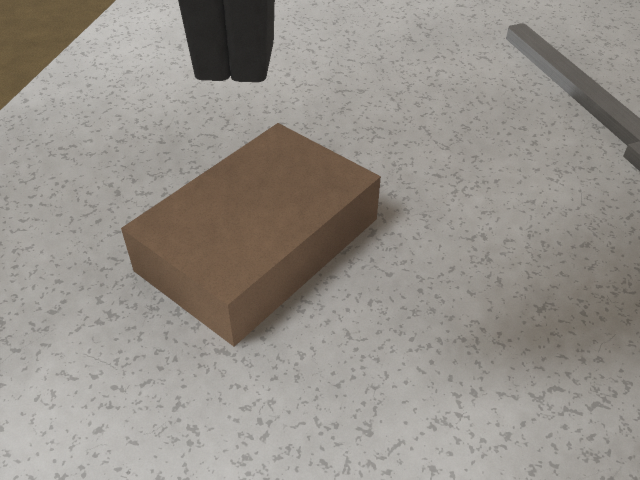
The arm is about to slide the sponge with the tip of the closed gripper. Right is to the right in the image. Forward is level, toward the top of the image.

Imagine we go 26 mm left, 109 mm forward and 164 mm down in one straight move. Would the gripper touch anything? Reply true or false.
true
